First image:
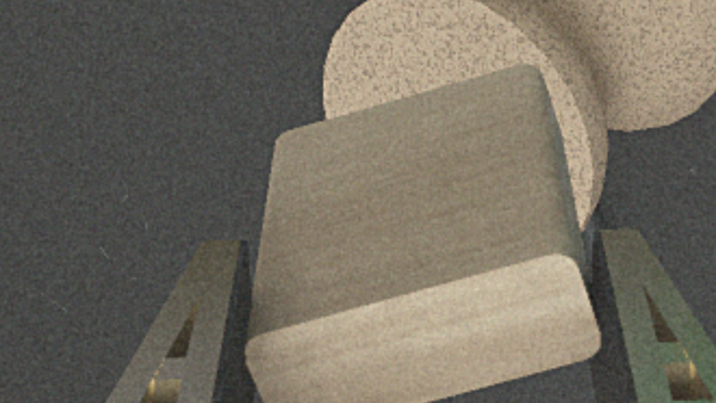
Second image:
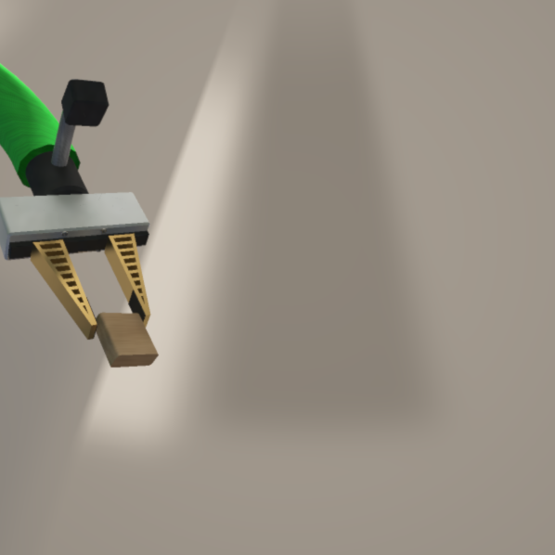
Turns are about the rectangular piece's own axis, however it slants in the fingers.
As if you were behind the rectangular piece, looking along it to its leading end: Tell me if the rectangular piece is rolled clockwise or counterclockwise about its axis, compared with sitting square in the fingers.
Counterclockwise

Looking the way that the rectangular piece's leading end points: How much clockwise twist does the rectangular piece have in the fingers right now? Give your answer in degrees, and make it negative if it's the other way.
-17

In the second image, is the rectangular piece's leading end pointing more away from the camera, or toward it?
Toward
